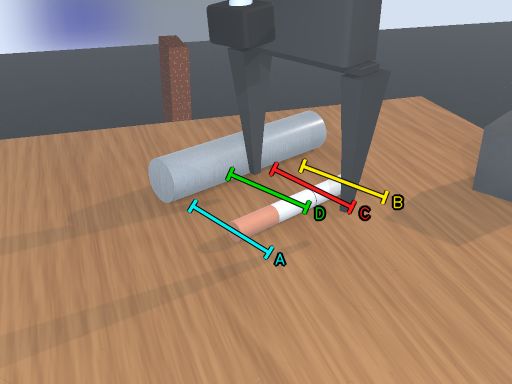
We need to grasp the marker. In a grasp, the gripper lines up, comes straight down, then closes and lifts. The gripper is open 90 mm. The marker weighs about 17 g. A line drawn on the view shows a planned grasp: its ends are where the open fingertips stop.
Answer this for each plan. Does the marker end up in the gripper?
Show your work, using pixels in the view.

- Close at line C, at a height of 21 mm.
Open fingertips: (273, 169) and (351, 207)
Way in: clear.
Between the pads: nothing. They close 5 mm short of it.
Answer: No
